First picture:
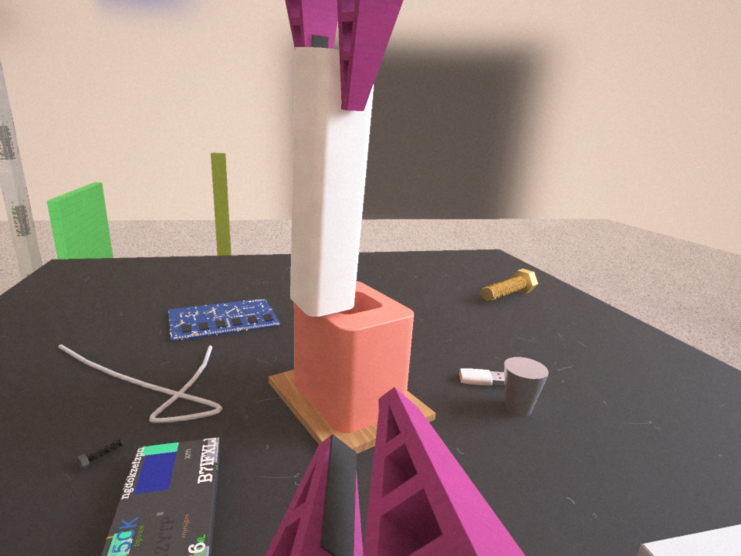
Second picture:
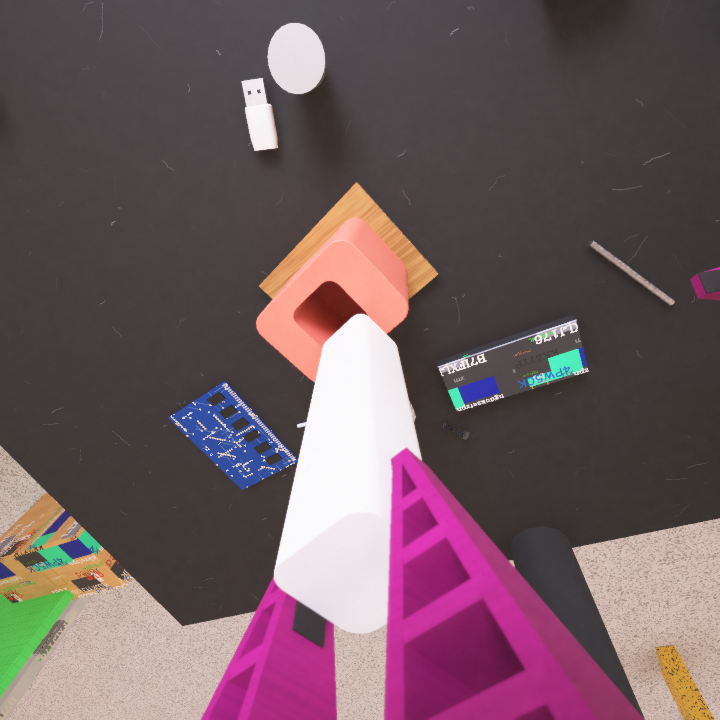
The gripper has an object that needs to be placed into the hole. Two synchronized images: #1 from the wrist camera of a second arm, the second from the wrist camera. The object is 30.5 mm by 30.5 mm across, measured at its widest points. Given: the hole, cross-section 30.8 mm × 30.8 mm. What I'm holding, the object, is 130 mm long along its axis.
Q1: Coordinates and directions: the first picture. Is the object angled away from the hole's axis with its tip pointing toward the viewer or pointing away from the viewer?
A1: away

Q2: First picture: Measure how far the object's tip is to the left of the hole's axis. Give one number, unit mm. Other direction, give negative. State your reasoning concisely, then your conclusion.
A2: Tip at (321, 301), hole at (351, 302)
Gap along the axis ≈ 5.0 mm
Pushed straight in, it lands at (321, 308)
Its miss has a component of 29.9 px to the left
Scale that way ≈ 1.66 px/mm
Offset = 29.9 / 1.66 = 18.0 mm
=> 18.0

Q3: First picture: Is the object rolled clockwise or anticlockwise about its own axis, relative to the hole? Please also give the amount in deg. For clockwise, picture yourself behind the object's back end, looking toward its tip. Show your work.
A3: Across its tip, its midline runs from (298, 306) to (344, 296)
Matched to the hole, that would run from (298, 306) to (344, 296)
So it's rolled about 0°
=> 0°

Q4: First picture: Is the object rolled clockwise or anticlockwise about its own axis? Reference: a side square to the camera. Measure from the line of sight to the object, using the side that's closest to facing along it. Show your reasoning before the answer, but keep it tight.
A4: Across its tip, its midline runs from (298, 306) to (344, 296)
Square to the camera, that would run from (295, 299) to (347, 302)
So it's rolled about 30° anticlockwise
=> anticlockwise

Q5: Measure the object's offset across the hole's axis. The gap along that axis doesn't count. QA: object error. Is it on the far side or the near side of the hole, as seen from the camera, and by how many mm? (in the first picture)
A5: Near side, 11.7 mm

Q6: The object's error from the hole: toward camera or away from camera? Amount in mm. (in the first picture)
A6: Toward camera, 11.7 mm.

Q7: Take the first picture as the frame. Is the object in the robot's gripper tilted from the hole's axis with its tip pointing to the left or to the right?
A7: left

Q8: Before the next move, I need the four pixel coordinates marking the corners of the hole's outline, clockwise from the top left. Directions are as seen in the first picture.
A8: (317, 298), (358, 290), (386, 306), (343, 315)

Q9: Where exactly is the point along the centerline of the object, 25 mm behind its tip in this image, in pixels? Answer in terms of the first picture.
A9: (323, 261)

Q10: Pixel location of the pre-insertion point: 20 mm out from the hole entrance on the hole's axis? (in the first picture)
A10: (353, 271)

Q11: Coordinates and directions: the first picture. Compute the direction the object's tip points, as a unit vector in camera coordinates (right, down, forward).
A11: [-0.09, 0.90, 0.42]

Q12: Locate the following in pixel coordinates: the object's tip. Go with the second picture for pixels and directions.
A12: (360, 349)

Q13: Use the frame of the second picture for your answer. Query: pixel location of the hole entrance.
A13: (330, 317)

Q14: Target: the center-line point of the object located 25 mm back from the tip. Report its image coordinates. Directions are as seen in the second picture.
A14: (360, 371)

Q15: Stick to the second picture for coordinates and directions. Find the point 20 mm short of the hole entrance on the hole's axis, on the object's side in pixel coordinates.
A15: (324, 333)

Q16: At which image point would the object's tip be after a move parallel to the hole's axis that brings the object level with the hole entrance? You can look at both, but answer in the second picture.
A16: (361, 345)
